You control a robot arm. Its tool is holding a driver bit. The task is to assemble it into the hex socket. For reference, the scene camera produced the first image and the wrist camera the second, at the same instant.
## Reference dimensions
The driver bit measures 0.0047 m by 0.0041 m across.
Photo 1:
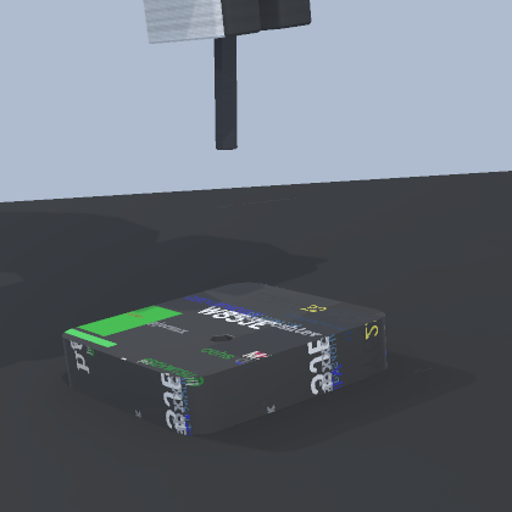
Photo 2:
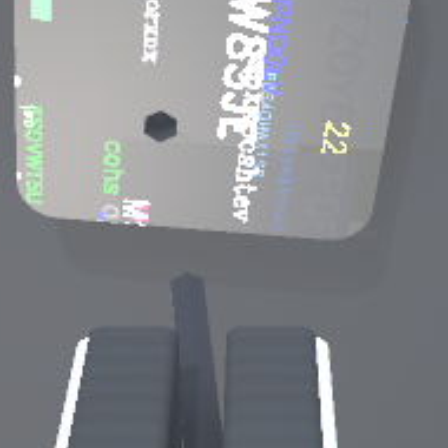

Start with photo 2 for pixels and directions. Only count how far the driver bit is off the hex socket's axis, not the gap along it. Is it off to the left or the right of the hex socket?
right
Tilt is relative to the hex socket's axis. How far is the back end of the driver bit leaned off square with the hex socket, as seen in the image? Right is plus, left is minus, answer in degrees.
7°
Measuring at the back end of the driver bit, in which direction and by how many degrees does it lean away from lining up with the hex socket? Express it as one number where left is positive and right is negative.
-7°
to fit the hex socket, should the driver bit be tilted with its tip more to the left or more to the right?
right
